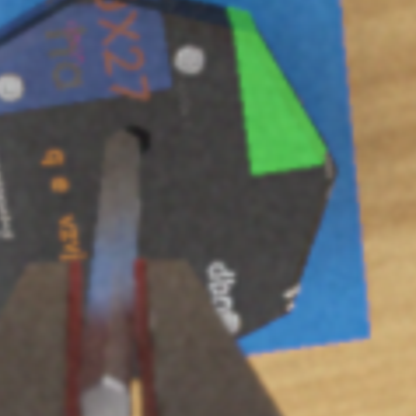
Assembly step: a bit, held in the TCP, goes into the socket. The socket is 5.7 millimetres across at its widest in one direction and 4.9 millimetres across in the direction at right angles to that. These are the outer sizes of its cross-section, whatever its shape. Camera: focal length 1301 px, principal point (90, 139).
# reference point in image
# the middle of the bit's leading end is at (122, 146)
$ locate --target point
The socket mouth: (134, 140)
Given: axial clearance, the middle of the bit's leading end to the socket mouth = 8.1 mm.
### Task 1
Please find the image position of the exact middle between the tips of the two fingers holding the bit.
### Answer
(108, 292)
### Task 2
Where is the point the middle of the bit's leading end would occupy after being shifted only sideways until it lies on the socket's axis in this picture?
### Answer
(135, 162)
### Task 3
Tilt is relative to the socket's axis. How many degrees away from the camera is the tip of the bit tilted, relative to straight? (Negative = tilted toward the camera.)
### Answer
6°
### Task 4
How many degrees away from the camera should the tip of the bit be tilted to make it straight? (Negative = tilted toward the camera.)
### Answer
-6°
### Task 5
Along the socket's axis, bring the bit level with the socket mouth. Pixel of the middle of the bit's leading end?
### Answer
(121, 125)
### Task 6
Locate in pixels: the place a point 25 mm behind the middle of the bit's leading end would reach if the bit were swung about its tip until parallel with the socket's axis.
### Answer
(127, 224)
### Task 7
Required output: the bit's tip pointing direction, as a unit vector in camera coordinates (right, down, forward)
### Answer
[0.04, -0.29, 0.96]
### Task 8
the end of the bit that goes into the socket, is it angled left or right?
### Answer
right
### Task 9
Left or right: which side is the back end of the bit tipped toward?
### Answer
Left
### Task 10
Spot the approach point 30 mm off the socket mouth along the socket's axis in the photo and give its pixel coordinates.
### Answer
(141, 230)
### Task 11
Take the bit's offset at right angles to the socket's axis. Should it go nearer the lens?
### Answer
No
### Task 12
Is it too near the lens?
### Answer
Yes
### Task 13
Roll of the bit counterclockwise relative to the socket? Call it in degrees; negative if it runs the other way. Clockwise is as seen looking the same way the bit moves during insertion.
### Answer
-7
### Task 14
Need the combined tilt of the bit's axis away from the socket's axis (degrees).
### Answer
6
